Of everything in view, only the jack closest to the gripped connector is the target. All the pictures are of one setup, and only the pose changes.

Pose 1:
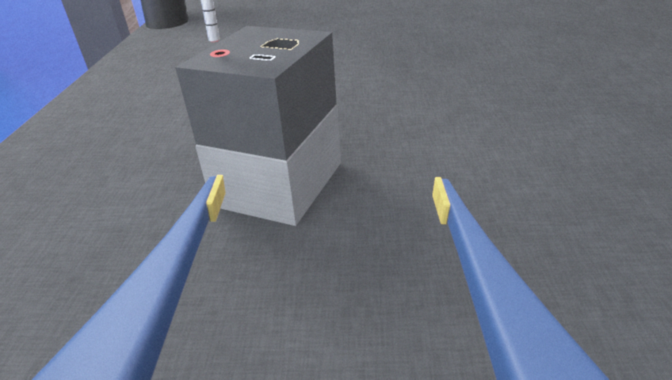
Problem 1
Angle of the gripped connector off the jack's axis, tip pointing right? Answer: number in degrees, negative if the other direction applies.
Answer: -1
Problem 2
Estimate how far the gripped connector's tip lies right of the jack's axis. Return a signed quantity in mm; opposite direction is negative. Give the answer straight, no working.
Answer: -2
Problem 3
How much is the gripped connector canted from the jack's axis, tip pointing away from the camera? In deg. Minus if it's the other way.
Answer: -2
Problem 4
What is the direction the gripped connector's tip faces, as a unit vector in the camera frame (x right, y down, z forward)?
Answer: [0.04, 0.83, 0.55]
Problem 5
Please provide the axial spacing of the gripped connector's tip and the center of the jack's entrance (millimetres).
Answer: 8 mm

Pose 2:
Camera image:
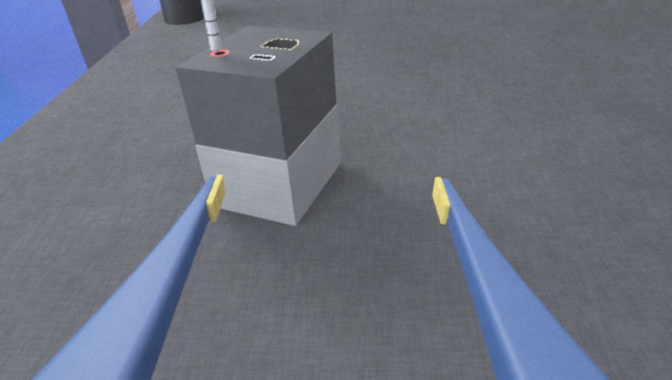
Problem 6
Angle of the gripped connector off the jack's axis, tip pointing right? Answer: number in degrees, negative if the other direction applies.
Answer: -2
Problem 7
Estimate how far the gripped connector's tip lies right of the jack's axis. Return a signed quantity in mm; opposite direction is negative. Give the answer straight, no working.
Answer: -2
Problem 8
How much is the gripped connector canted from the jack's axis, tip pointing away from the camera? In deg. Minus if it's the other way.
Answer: -1
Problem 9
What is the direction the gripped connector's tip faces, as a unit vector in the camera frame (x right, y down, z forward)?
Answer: [0.03, 0.82, 0.58]
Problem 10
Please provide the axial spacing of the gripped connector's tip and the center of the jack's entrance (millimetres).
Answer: 2 mm
